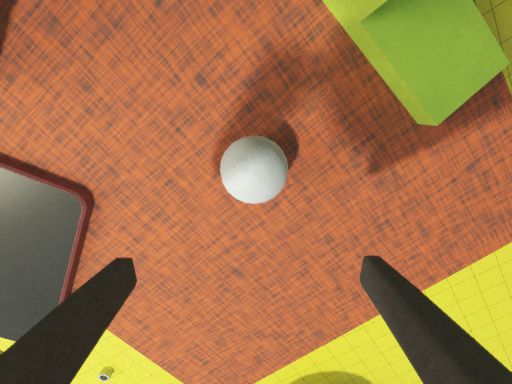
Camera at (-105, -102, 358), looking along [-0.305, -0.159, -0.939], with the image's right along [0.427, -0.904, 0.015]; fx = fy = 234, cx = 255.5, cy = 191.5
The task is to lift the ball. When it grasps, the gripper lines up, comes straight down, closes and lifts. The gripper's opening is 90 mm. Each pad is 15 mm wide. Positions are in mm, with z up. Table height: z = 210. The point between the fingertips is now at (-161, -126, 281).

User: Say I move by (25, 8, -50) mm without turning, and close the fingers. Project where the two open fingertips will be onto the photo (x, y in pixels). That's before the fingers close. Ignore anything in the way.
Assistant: (174, 172) and (335, 172)

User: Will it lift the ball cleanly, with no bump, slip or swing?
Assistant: Yes
